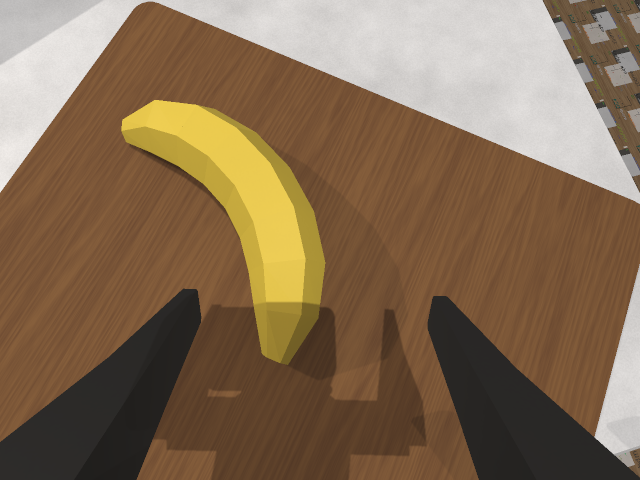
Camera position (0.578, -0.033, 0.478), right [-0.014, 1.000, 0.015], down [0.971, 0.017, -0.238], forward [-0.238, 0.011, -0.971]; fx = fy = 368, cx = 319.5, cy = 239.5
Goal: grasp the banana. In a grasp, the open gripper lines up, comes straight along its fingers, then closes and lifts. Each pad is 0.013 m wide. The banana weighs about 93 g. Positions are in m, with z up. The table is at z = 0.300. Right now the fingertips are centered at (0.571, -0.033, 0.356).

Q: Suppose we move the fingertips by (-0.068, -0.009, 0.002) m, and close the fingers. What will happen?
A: The fingers miss it, and close on air.
